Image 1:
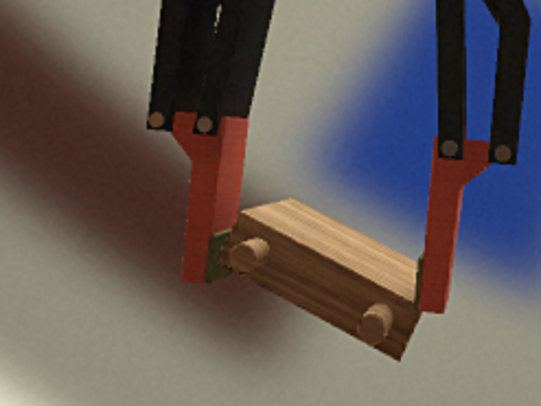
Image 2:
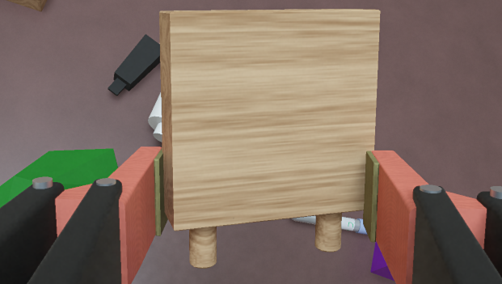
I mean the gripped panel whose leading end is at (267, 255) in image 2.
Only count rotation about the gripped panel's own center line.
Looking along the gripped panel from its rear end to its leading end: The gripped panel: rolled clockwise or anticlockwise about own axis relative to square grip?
Anticlockwise
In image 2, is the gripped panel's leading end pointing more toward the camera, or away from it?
Away
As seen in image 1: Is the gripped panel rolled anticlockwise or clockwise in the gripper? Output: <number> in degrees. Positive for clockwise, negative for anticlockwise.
20.1
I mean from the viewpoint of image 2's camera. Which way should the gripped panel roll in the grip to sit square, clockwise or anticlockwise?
Clockwise
